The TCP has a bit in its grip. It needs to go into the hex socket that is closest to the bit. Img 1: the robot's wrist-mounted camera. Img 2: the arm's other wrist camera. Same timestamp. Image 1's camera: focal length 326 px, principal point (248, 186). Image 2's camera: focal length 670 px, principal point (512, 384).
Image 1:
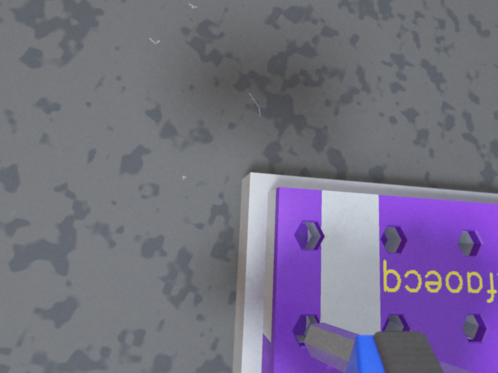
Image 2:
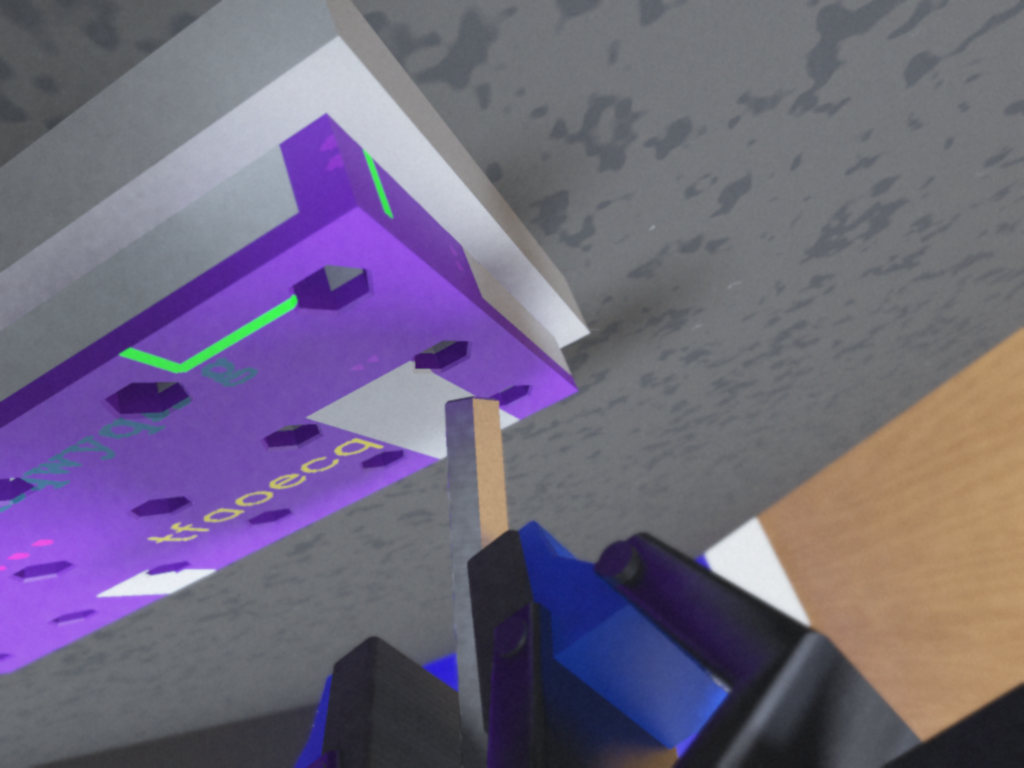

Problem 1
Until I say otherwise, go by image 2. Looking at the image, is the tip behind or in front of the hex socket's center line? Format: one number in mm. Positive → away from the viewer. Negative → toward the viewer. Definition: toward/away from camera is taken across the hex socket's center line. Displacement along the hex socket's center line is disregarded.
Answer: -0.1

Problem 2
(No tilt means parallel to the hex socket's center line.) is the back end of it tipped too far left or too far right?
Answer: left

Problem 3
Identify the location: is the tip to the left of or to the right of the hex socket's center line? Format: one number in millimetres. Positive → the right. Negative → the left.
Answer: 1.9

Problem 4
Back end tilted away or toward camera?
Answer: away

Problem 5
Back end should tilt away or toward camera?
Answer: toward

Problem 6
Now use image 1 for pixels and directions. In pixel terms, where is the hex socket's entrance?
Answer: (309, 331)

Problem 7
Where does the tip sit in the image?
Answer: (316, 338)

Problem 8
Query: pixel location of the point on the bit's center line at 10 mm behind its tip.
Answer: (341, 349)

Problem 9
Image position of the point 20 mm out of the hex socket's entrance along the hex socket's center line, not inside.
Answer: (339, 353)

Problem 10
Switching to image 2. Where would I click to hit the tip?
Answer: (470, 402)

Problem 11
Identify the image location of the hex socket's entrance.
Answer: (442, 357)

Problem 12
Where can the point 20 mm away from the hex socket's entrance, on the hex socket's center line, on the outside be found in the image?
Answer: (481, 467)

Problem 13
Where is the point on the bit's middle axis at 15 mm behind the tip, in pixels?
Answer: (476, 496)

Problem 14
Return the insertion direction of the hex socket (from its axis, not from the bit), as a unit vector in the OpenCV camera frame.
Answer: [-0.34, -0.86, 0.37]

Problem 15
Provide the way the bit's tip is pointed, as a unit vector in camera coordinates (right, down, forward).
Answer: [-0.07, -0.96, 0.27]

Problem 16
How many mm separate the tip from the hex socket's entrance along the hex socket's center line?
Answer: 9.4 mm

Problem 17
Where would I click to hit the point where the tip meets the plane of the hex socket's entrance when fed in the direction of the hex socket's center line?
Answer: (453, 353)

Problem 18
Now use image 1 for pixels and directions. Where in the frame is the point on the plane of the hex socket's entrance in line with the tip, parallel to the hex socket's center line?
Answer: (303, 329)
